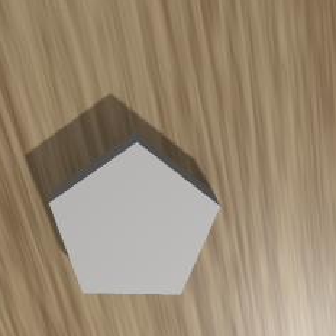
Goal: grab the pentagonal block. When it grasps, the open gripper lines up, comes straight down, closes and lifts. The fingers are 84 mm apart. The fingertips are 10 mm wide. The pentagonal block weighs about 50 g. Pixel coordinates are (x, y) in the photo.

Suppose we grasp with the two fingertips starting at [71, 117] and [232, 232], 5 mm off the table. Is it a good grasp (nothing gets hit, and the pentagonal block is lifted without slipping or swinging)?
Yes
